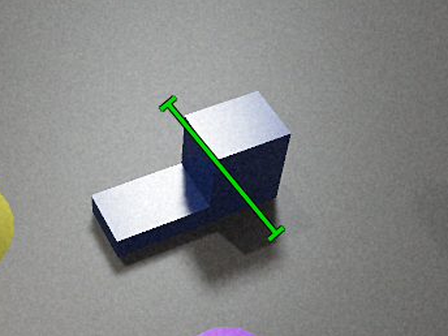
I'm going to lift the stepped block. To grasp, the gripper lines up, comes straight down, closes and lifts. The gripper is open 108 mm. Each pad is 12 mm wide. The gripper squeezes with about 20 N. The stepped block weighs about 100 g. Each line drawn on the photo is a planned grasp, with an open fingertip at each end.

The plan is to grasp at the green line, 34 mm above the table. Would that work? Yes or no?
Yes
